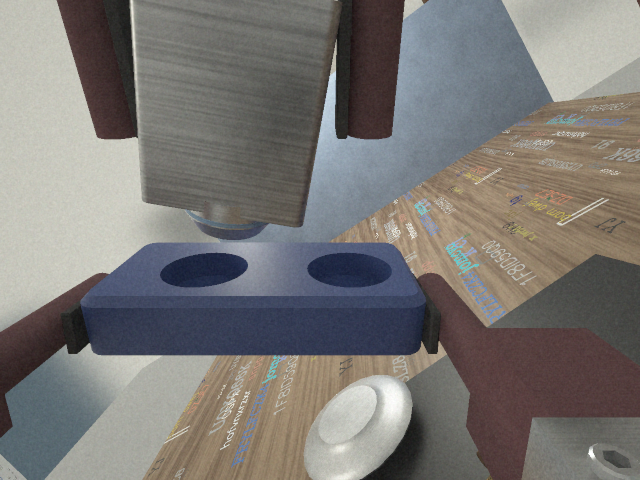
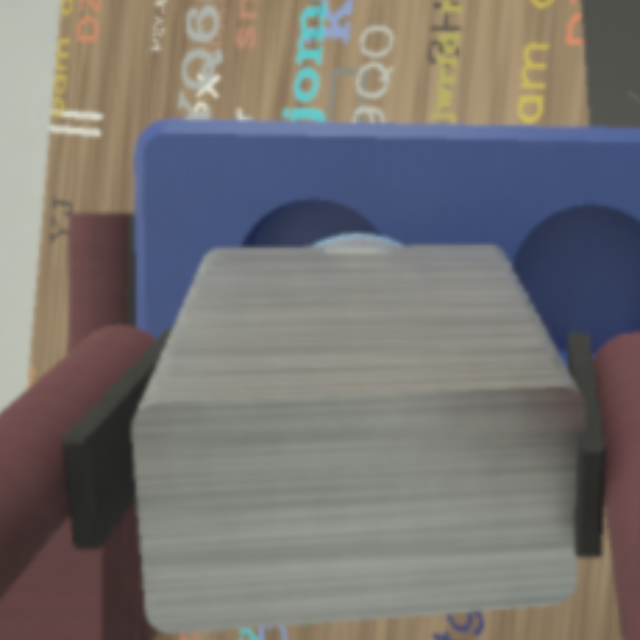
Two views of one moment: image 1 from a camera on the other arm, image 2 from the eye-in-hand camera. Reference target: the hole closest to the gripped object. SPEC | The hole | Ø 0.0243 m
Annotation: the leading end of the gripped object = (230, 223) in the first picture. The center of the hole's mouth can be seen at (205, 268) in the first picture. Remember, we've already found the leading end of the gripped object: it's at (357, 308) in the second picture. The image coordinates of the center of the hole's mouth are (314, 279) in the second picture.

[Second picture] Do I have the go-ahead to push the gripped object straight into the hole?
No. Swing the gripped object's tail end 10° left and 10° up in the image, pivoting on its tip. Move the gripped object 9 mm left and 2 mm up in the image. Then push it straight in.
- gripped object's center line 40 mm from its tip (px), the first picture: (241, 62)
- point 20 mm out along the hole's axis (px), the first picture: (197, 200)
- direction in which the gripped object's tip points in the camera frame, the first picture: [-0.18, 0.85, 0.49]
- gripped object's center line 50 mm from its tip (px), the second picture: (366, 486)
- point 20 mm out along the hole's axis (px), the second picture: (283, 299)
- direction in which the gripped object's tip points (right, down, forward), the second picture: [-0.17, -0.27, 0.95]
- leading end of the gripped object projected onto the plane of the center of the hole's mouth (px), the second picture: (373, 293)
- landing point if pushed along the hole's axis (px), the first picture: (234, 271)
